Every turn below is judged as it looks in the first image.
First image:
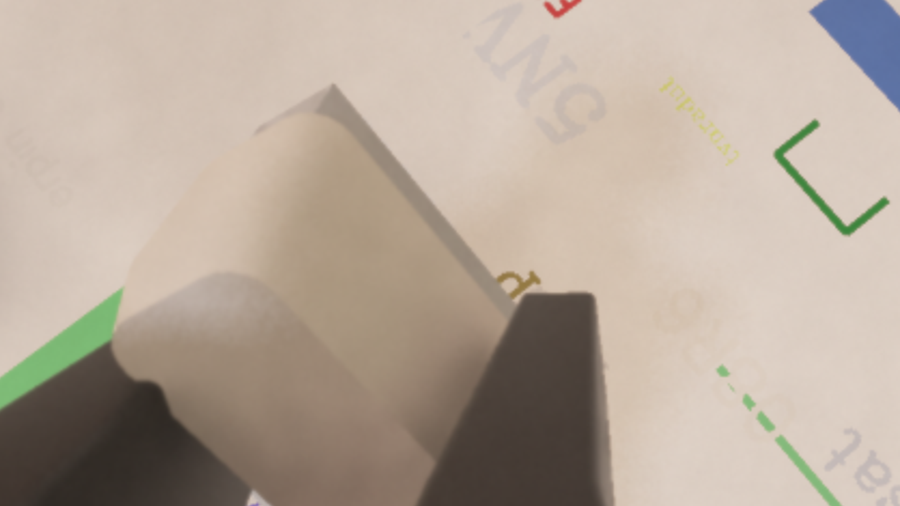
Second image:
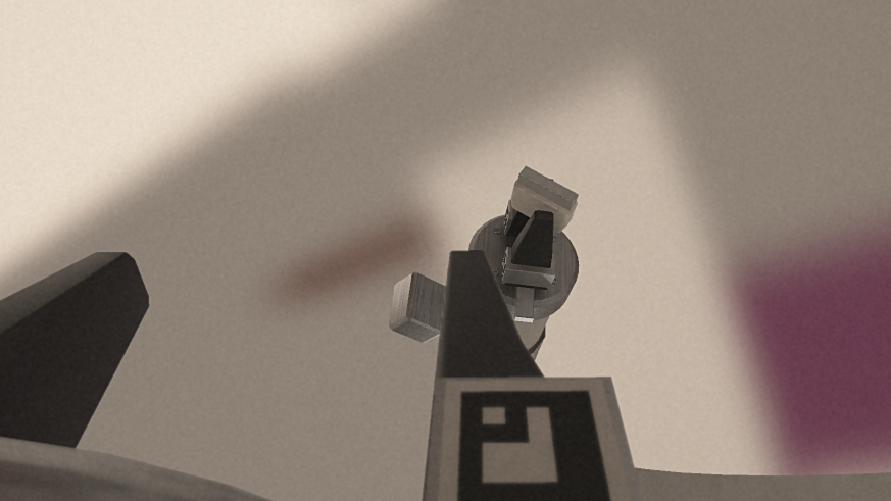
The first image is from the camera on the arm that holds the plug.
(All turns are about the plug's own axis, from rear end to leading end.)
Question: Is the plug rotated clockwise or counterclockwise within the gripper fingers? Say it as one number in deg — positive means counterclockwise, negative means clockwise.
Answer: 28.7

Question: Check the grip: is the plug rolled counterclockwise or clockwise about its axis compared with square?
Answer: counterclockwise
